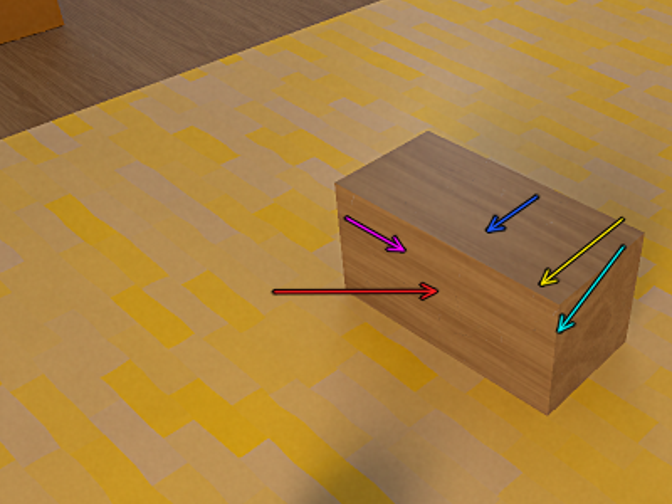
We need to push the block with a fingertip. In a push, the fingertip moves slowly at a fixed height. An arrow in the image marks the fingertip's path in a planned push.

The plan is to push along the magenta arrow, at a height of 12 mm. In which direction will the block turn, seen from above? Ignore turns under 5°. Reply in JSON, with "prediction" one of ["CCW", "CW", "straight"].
{"prediction": "straight"}
